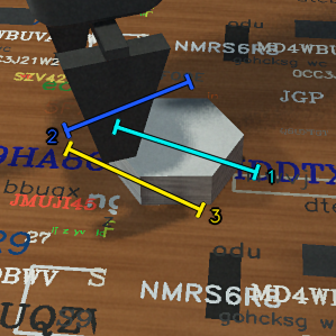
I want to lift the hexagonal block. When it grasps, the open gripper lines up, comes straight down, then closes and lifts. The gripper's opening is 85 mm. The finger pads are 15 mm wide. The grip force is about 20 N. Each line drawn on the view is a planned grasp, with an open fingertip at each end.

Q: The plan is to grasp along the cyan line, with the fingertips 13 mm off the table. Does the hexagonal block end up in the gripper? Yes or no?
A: Yes
